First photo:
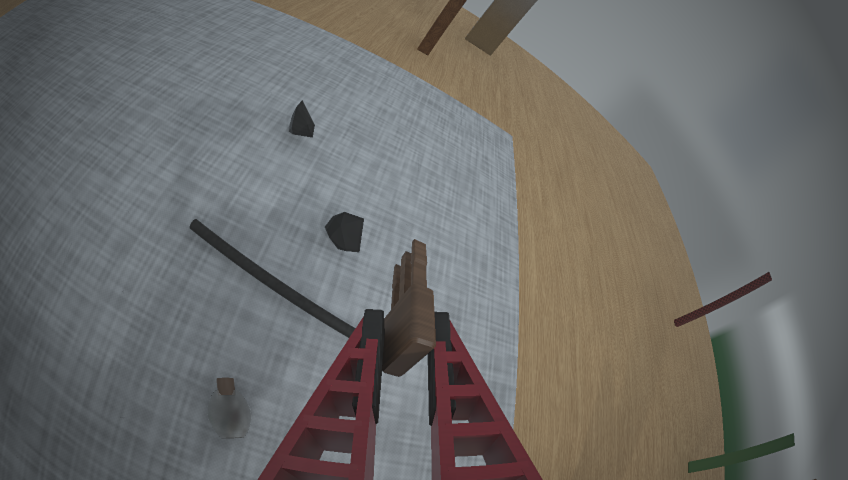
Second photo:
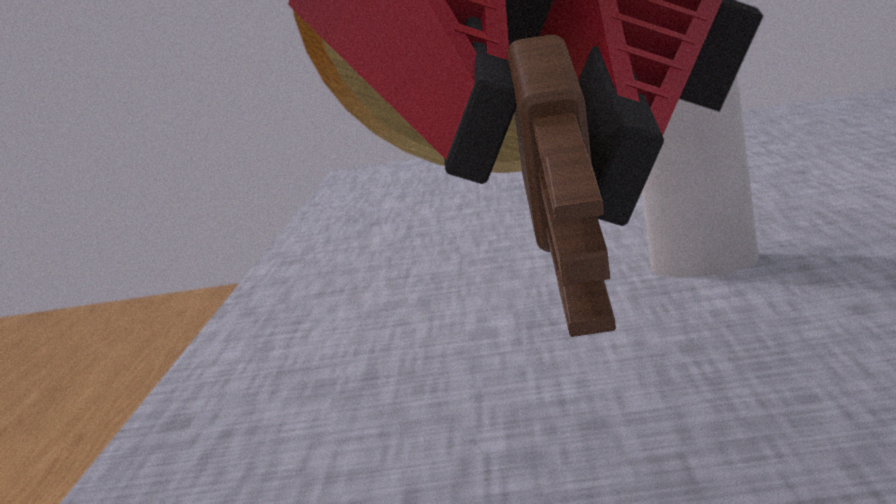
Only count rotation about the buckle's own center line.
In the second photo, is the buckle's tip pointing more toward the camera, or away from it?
toward
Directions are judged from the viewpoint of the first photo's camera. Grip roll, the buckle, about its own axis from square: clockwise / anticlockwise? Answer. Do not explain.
clockwise
